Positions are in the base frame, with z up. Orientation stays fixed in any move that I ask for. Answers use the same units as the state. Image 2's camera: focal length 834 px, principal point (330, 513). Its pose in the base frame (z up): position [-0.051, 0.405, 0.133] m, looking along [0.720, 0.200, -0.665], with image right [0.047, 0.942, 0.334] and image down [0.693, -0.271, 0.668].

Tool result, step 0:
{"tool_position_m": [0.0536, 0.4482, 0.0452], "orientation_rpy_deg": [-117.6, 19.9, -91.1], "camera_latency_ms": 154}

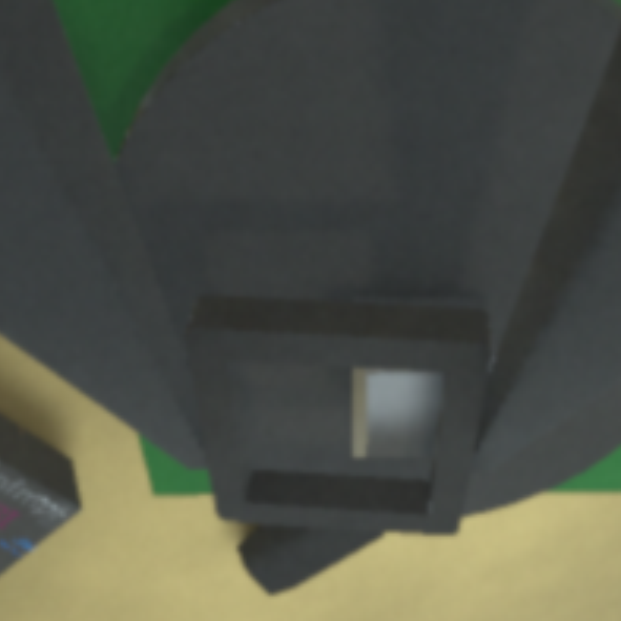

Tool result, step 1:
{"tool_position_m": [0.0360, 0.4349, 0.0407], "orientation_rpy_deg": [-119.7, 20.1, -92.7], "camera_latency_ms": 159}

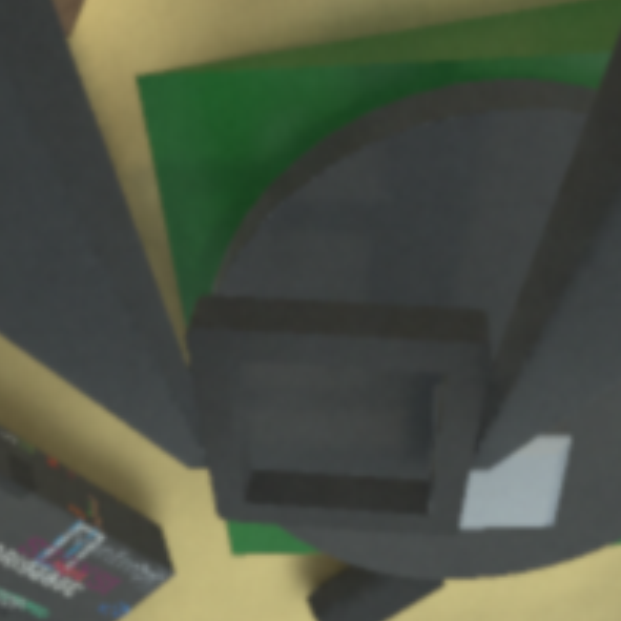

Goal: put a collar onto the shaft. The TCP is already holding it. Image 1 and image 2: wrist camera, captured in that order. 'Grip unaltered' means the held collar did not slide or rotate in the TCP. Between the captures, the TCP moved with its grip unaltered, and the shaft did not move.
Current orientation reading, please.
[-119.7, 20.1, -92.7]

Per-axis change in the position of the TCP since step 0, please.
[-0.0176, -0.0133, -0.0045]

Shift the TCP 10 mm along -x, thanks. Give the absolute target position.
[0.0260, 0.4349, 0.0407]
